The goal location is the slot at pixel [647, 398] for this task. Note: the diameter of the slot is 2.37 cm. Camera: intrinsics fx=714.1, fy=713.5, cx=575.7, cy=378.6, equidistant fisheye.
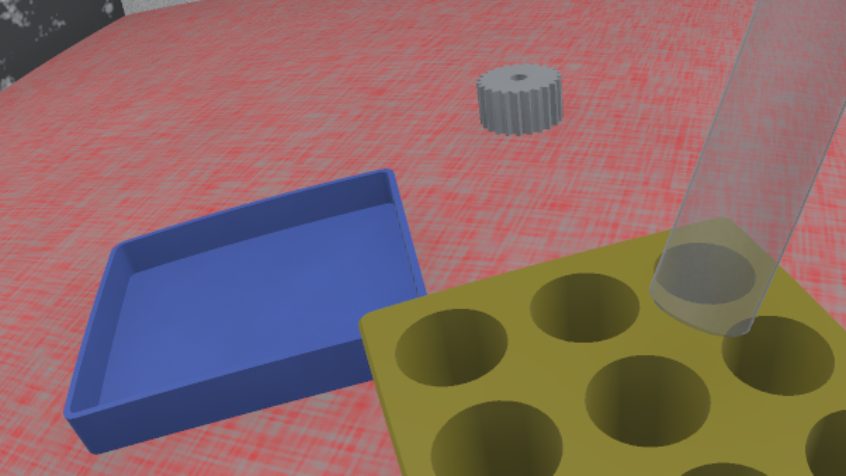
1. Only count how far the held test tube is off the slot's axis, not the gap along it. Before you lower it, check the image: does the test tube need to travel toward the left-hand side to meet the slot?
Yes
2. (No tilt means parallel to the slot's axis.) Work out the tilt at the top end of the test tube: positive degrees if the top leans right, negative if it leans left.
+16°
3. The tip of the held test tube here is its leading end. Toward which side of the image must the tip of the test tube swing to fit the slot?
Right
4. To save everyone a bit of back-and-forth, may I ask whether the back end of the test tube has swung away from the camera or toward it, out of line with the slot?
Away
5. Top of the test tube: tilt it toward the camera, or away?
Toward
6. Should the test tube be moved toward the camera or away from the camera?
toward the camera
